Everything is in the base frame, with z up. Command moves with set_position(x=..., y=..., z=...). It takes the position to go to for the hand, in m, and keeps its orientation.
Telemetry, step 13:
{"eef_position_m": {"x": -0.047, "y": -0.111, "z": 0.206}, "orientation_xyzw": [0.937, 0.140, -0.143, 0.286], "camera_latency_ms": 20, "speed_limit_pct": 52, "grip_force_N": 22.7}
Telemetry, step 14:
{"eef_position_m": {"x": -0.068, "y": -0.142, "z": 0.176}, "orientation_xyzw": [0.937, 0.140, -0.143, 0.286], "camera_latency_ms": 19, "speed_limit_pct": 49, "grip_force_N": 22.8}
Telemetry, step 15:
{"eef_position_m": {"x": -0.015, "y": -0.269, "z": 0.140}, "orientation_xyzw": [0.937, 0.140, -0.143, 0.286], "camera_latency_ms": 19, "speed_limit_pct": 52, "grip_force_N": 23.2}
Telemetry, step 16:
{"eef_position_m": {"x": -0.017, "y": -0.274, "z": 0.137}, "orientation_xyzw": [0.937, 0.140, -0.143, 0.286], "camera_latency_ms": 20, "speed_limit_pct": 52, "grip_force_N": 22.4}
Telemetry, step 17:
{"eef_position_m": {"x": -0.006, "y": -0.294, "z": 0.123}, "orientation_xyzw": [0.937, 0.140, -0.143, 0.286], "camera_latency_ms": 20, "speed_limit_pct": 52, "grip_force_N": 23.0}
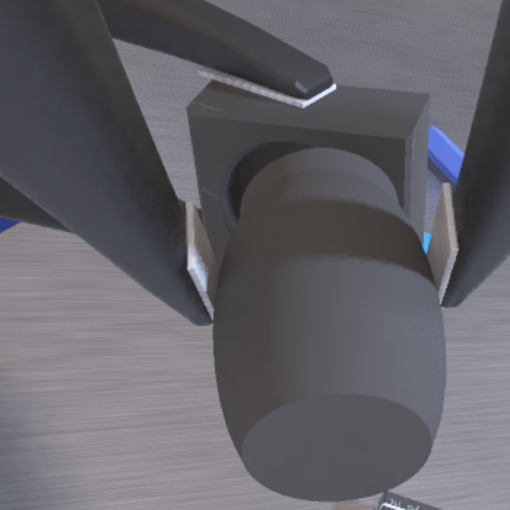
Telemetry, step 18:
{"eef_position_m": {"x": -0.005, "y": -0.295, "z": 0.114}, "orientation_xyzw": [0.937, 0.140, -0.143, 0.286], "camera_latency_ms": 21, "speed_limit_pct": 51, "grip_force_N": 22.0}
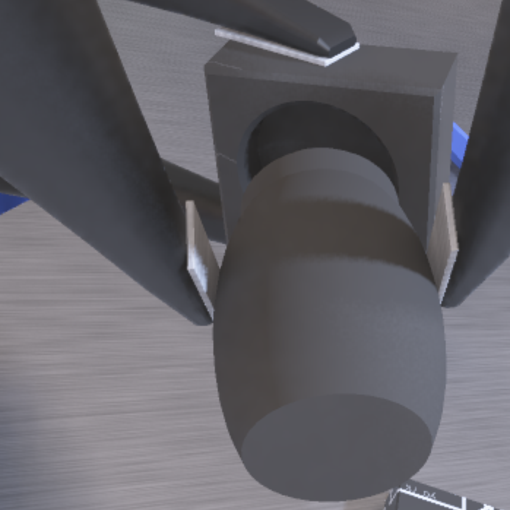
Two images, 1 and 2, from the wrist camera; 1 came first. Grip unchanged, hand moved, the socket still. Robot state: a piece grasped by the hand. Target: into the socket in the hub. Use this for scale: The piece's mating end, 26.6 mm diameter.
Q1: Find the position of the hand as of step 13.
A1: {"x": -0.047, "y": -0.111, "z": 0.206}
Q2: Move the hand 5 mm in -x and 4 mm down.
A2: set_position(x=-0.010, y=-0.295, z=0.110)
